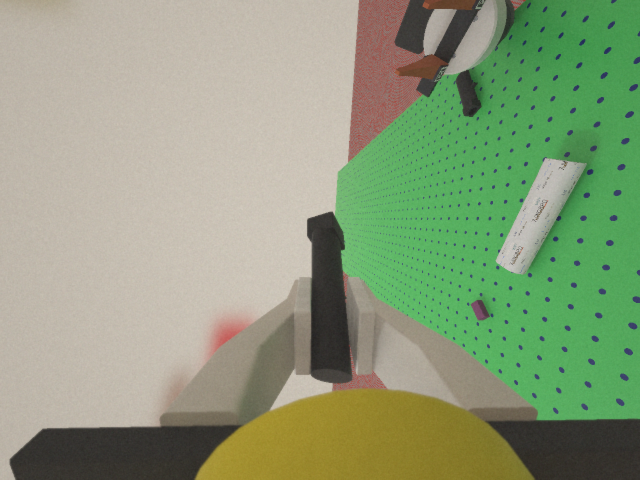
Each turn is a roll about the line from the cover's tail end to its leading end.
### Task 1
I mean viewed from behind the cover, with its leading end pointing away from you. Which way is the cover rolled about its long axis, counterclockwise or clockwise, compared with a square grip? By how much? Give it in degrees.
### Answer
24° counterclockwise

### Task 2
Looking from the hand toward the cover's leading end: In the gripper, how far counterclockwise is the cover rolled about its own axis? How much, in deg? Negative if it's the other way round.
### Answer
24

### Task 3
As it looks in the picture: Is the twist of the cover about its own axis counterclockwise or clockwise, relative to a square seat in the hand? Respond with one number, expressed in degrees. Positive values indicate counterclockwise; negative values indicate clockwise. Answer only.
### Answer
24

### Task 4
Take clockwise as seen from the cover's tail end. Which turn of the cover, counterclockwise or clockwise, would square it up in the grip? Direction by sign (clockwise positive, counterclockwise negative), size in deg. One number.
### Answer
24
